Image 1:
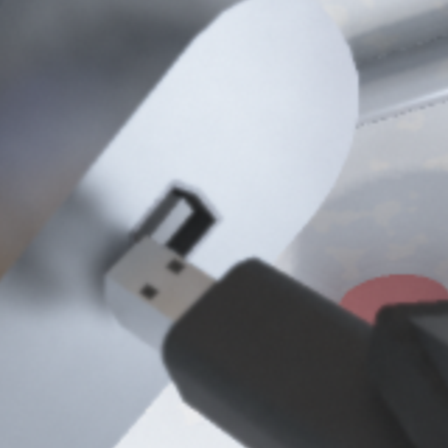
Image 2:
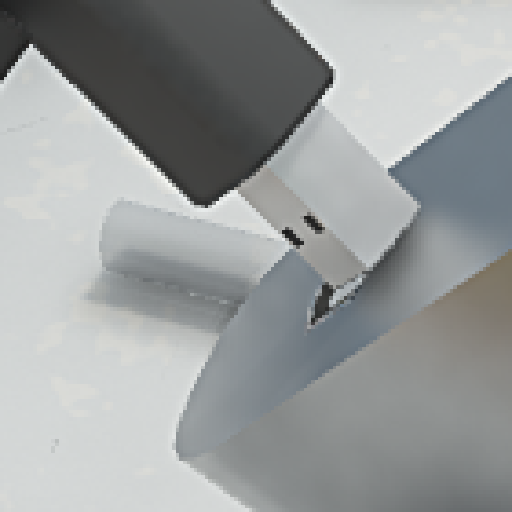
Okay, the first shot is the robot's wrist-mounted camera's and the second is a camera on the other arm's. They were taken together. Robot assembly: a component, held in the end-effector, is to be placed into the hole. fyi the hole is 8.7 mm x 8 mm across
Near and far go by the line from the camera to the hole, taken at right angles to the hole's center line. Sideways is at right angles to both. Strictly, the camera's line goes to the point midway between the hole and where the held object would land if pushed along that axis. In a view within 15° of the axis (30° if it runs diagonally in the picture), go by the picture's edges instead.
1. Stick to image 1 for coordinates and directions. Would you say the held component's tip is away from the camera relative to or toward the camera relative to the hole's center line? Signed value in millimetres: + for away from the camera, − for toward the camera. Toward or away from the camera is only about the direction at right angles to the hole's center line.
-2
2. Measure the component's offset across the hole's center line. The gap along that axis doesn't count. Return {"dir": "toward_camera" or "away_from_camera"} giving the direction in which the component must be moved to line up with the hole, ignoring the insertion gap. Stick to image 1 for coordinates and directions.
{"dir": "away_from_camera"}
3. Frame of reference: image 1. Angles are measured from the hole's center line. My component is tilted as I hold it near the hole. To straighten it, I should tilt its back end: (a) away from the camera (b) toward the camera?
b
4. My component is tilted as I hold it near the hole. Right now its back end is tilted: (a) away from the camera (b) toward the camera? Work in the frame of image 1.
a
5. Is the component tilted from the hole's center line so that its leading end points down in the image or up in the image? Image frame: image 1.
up
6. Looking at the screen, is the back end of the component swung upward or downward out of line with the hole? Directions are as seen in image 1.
downward
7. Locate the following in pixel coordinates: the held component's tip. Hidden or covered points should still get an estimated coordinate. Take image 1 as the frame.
[134, 275]
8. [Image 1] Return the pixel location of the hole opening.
[171, 232]
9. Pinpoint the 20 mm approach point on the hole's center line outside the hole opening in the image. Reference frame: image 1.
[312, 307]
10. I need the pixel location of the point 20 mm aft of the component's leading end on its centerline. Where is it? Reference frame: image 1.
[279, 371]
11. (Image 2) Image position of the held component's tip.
[375, 252]
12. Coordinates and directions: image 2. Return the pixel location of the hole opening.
[344, 279]
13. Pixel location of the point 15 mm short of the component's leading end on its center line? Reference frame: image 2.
[242, 116]
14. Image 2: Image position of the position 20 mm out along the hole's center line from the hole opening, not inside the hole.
[153, 123]
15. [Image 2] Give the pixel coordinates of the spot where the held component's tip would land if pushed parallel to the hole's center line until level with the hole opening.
[381, 257]
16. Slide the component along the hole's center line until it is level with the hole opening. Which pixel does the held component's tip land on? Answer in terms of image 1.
[130, 273]
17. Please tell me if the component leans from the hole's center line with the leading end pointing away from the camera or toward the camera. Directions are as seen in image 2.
toward
